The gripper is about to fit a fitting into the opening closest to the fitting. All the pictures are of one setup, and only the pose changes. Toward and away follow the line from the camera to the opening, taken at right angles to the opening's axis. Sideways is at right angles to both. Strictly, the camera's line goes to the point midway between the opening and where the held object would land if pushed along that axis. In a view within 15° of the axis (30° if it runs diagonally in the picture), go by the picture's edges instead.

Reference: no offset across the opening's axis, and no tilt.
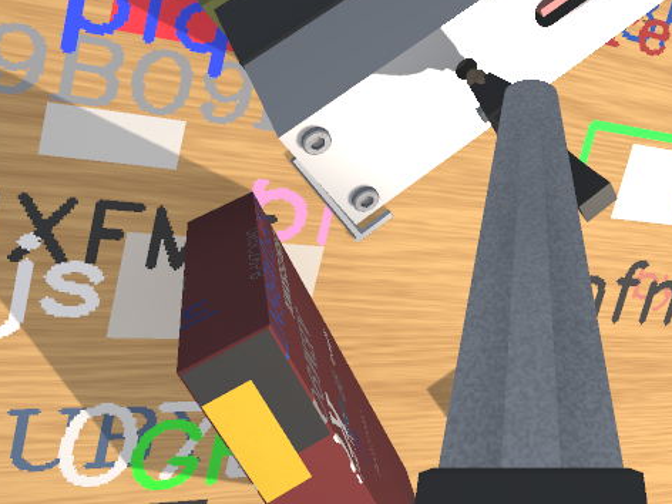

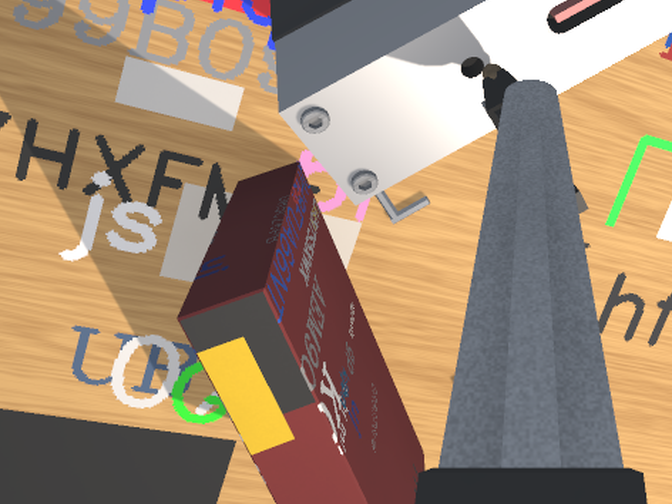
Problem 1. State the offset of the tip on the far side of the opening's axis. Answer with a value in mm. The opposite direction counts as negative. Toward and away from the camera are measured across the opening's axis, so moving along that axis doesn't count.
1.5
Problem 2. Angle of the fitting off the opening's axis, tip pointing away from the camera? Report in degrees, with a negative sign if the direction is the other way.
0

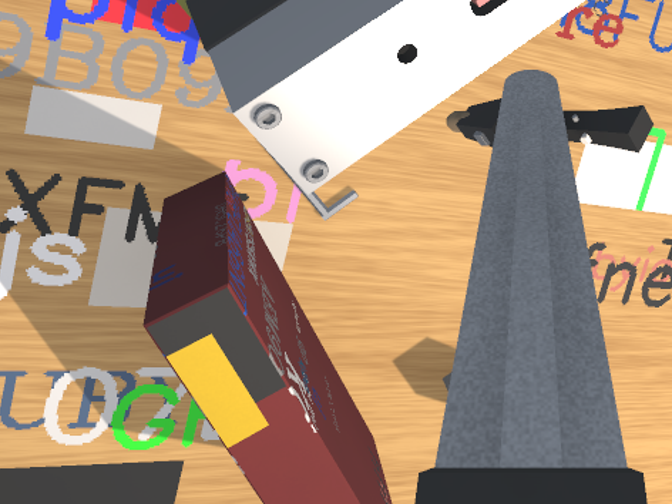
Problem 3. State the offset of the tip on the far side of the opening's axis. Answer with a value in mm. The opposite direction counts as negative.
0.7
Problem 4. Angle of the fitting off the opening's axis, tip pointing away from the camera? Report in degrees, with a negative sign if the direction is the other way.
9

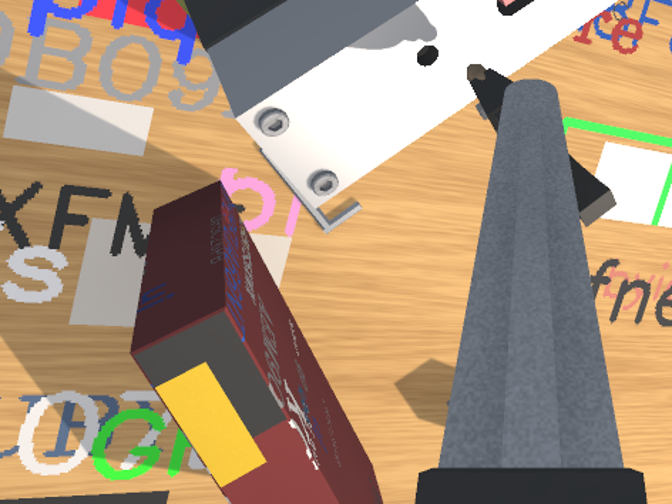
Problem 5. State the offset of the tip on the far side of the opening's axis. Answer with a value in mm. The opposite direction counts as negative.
3.8
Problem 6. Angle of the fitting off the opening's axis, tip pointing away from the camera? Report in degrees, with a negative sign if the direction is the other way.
-3

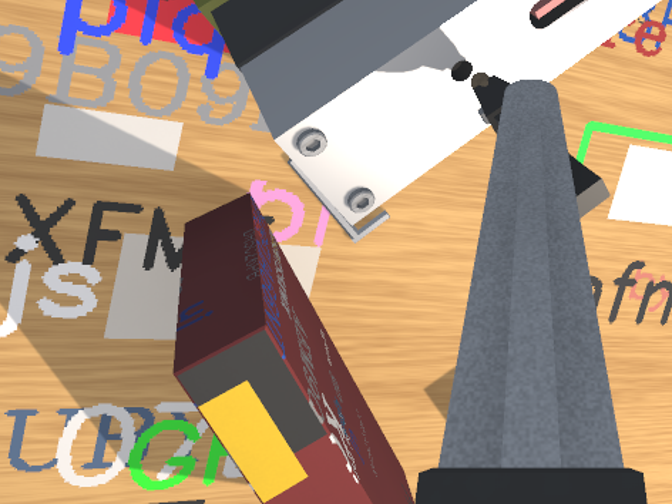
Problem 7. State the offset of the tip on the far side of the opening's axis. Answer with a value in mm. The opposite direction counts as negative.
1.8
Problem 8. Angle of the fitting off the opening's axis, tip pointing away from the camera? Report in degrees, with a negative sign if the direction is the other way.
5

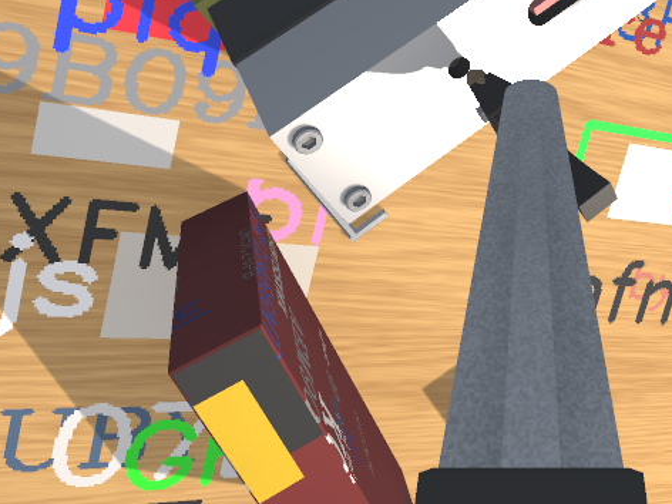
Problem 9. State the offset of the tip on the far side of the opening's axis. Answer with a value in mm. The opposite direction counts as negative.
1.3
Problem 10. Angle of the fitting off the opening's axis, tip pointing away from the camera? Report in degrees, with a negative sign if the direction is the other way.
0

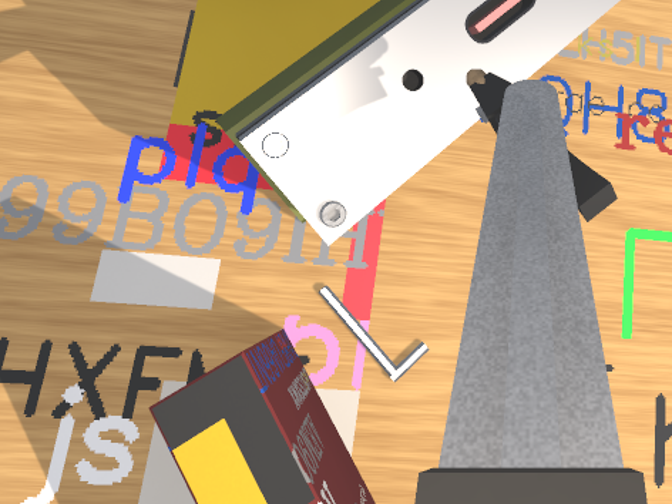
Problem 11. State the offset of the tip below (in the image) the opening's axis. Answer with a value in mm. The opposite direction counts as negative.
-0.3
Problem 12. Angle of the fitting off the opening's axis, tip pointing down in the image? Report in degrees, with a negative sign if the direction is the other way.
-29

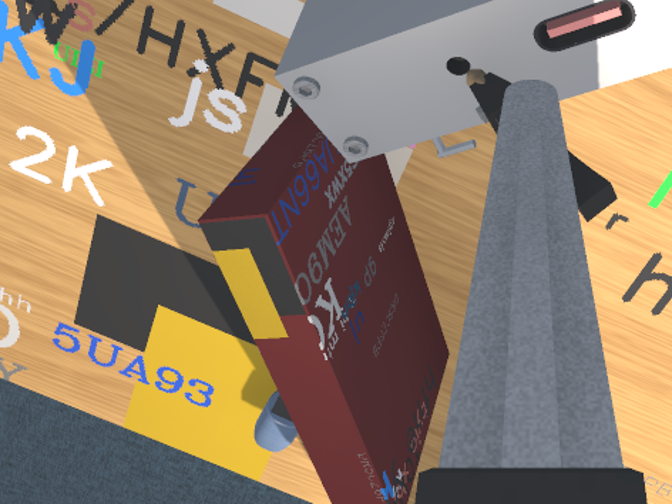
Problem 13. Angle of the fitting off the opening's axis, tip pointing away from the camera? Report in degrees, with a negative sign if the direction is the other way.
14
